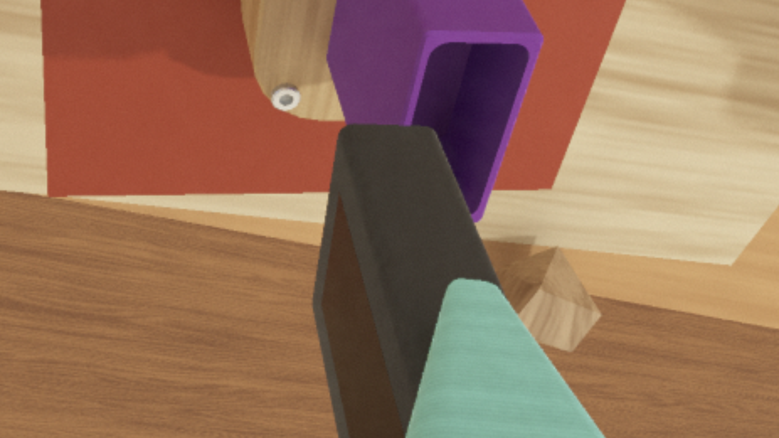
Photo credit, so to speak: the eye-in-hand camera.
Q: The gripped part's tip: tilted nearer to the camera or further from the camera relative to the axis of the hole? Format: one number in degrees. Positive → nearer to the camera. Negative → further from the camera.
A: -9
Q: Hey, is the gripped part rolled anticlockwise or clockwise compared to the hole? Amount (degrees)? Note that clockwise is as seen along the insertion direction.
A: 0°
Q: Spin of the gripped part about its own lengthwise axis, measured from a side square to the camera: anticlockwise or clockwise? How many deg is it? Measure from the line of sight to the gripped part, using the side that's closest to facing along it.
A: 22° clockwise
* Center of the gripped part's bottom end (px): (371, 223)
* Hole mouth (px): (455, 137)
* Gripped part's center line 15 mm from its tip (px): (397, 311)
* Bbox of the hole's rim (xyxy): [385, 41, 534, 220]
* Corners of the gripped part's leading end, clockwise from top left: (339, 121), (438, 125), (398, 311), (309, 311)
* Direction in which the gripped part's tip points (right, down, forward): [-0.15, -0.57, 0.80]
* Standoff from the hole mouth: 1.03 cm
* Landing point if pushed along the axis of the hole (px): (352, 163)
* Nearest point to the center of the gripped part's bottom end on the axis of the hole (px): (479, 196)
